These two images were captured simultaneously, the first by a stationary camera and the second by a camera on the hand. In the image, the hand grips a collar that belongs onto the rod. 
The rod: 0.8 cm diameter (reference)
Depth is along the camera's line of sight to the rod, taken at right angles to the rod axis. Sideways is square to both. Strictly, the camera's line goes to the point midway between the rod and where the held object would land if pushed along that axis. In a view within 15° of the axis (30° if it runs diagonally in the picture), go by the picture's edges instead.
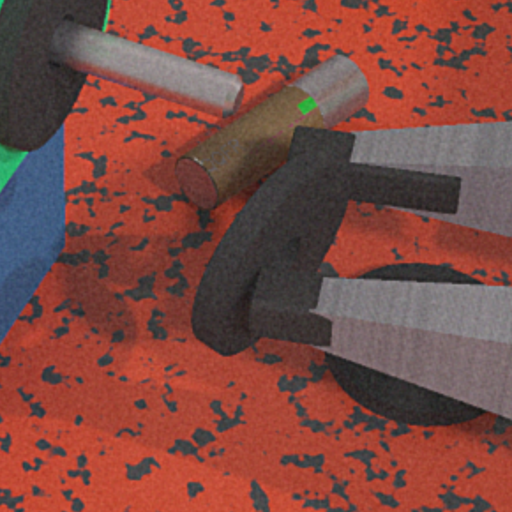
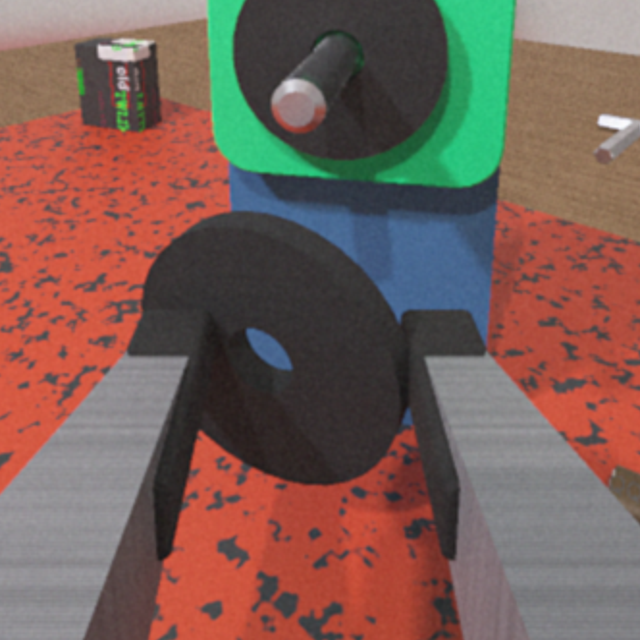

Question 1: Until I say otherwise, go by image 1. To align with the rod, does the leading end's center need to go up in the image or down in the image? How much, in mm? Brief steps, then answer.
Leading end at (260, 246), rod at (238, 99)
Gap along the axis ≈ 7.1 mm
Pushed straight on, it lands at (225, 234)
Its miss has a component of 131.7 px down in the image
Scale that way ≈ 5.6 px/mm
Offset = 131.7 / 5.6 = 23.5 mm
Answer: up, 23.5 mm

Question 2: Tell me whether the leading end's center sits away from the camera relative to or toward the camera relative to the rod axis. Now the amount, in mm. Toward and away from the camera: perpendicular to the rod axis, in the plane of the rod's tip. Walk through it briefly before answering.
Image 1: leading end at (260, 246), rod at (238, 99)
Image 2: leading end at (277, 338), rod at (296, 109)
Let g be the gap along the axis, d the offset away from image 1's camera, and s the offset downward in image 1
s ≈ 23.5 mm
In image 1 it looks 12.4 mm out along the axis: 0.97 g + 0.25 d - 0.01 s = 12.4
In image 2 it looks 18.4 mm across the axis (right is positive): 0.98 d - 0.19 s = 18.4
Solving: g = 7.0 mm, d = 23.3 mm
Answer: away, 23.3 mm

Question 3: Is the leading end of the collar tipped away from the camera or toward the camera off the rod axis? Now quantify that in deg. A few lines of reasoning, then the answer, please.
Leading end at (260, 246)
10 mm back along its center line: (304, 275)
If it were straight, that would be at (311, 264)
The difference has a component of 1.3 px toward the camera
At about 1.06 px/mm, that's 1.3 / 1.06 = 1.2 mm
Its rear end leans asin(1.2 / 10) = 7° that way, so its leading end points away from the camera
Answer: away, 7°

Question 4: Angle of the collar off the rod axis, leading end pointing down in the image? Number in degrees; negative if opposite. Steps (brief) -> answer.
Leading end at (260, 246)
10 mm back along its center line: (304, 275)
If it were straight, that would be at (311, 264)
The difference has a component of 12.4 px down in the image
At about 5.49 px/mm, that's 12.4 / 5.49 = 2.3 mm
Its rear end leans asin(2.3 / 10) = 13° that way, so its leading end points up in the image
Answer: -13

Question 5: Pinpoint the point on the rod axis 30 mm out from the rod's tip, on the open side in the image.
(402, 153)

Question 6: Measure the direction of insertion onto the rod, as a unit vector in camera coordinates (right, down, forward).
[-0.89, -0.33, 0.31]

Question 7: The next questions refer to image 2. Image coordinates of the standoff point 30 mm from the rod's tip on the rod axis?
(230, 193)

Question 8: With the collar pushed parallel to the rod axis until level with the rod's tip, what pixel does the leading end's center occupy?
(288, 311)

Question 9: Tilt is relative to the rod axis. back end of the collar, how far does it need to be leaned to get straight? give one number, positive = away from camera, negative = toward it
-10°

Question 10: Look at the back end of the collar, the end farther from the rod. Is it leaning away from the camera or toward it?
Away
